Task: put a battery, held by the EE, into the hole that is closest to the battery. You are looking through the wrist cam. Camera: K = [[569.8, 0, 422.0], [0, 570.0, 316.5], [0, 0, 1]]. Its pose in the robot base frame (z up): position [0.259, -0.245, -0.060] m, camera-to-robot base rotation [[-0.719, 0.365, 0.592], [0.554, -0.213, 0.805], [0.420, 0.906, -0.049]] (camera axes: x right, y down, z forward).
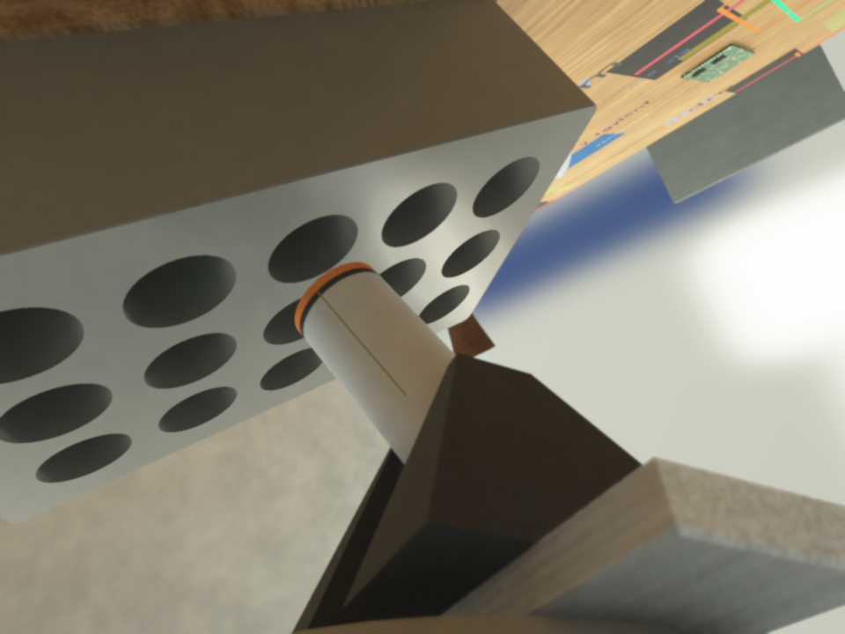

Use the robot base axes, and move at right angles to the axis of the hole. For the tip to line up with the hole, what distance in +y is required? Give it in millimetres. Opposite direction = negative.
-0.7
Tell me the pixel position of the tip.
(336, 299)
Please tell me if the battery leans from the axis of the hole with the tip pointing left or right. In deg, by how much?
Left, 7.3 deg
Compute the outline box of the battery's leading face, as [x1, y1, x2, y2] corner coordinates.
[294, 260, 375, 335]
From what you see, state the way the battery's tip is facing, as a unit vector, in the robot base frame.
[0.48, 0.16, -0.86]
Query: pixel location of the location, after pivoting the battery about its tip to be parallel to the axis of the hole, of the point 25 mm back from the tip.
(396, 394)
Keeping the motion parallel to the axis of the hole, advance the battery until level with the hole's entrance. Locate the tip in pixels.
(310, 259)
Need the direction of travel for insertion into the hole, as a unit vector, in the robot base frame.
[0.30, 0.14, -0.94]
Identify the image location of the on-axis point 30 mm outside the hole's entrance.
(384, 359)
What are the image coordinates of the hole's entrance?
(314, 250)
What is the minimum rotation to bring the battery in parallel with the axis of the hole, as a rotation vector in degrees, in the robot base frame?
[-2, 11, 1]
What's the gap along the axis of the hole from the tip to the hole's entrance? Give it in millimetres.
11.8 mm
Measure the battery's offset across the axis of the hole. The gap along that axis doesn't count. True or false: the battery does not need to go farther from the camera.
True
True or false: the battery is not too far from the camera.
False
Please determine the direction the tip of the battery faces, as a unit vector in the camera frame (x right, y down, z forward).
[-0.62, -0.64, 0.45]
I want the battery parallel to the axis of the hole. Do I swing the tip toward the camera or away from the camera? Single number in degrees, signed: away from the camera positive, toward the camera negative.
-8.5
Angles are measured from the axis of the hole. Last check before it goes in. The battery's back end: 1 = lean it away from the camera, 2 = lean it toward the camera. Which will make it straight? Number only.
1
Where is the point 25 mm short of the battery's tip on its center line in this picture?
(405, 379)
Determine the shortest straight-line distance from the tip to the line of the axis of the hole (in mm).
3.0 mm
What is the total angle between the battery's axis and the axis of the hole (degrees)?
11.2 deg
